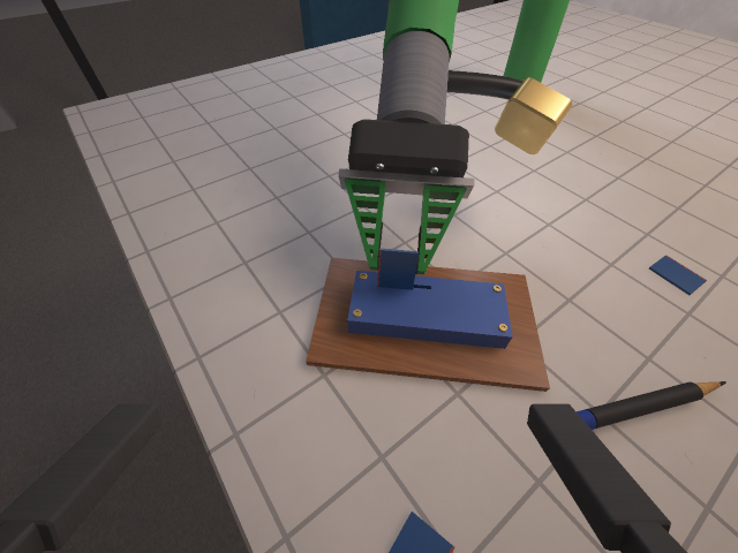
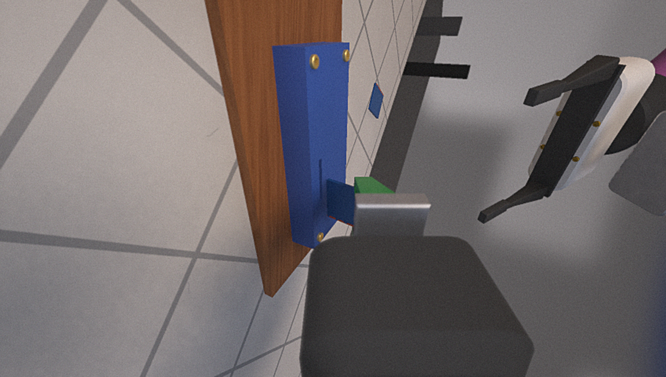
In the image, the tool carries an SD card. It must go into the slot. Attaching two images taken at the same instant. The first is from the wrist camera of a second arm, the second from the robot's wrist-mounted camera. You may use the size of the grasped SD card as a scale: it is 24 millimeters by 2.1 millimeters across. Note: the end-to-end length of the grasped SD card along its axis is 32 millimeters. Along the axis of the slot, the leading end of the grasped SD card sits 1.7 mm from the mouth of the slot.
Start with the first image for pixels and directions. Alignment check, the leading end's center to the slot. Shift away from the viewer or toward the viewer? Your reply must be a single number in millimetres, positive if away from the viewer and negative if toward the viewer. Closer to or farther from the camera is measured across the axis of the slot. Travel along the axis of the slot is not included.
4.9
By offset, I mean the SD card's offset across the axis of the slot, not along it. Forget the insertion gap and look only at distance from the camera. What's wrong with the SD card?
Too close to the camera.
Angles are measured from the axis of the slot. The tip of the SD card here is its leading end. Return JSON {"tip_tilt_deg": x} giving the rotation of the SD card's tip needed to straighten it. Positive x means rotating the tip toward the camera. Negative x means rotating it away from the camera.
{"tip_tilt_deg": -7}
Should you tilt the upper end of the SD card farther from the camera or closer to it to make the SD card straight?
closer
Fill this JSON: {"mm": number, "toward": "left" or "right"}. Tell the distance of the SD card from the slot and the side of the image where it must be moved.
{"mm": 12.1, "toward": "right"}
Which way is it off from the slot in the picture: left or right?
Left
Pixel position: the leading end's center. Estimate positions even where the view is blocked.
[395, 287]
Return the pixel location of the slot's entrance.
[413, 286]
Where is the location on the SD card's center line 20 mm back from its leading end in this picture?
[397, 265]
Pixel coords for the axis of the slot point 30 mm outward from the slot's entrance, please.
[418, 256]
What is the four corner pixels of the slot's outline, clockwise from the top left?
[395, 282], [431, 286], [431, 289], [395, 285]
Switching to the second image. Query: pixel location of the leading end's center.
[327, 197]
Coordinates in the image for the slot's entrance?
[320, 181]
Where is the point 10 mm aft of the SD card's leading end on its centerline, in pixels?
[342, 203]
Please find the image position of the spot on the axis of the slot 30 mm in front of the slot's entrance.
[376, 194]
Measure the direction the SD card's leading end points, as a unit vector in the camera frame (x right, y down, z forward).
[-0.83, -0.29, 0.48]
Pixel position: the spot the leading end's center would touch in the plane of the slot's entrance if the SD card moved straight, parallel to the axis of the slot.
[324, 197]
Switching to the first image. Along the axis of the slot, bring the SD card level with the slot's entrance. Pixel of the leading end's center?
[394, 289]
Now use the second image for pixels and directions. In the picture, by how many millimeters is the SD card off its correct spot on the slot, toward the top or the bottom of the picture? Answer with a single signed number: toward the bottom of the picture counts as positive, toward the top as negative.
+7.8 mm
